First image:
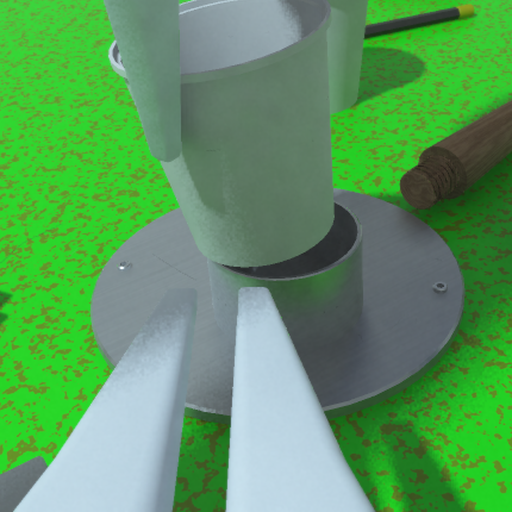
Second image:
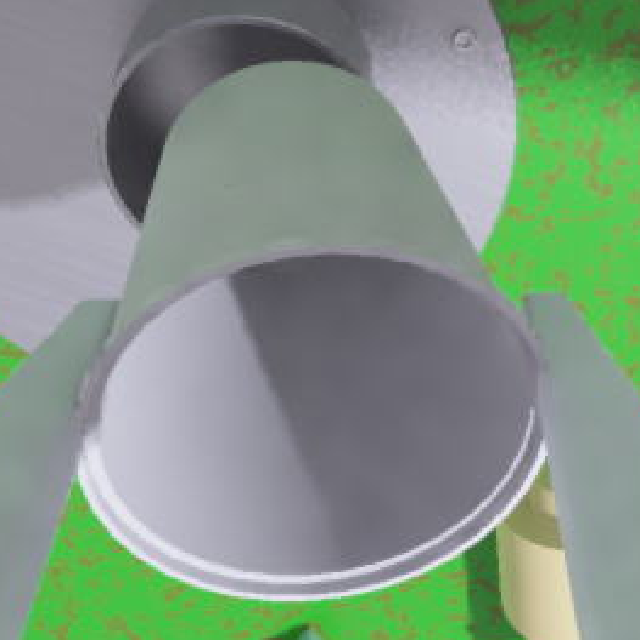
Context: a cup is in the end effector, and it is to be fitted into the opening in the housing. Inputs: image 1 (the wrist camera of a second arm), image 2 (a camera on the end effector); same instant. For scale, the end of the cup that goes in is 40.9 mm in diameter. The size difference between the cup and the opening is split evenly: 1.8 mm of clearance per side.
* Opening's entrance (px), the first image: (282, 231)
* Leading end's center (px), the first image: (264, 223)
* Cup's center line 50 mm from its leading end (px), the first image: (227, 65)
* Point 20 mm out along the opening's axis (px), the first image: (278, 173)
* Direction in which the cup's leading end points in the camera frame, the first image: [0.19, 0.84, 0.50]
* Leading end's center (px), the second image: (289, 173)
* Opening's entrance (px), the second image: (242, 150)
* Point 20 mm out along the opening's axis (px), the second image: (236, 207)
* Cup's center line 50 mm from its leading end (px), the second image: (314, 382)
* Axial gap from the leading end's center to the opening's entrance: 7.1 mm
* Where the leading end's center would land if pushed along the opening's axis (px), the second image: (289, 154)
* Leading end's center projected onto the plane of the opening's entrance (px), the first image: (266, 244)

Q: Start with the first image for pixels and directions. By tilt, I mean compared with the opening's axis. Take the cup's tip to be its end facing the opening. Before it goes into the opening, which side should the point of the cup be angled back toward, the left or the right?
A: It should be angled back toward the left.

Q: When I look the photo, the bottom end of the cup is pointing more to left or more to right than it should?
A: right

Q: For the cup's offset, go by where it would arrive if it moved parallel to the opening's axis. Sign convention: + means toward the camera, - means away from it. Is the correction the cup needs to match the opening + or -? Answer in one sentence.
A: The correction is -.

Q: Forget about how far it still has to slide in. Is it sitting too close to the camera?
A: Yes
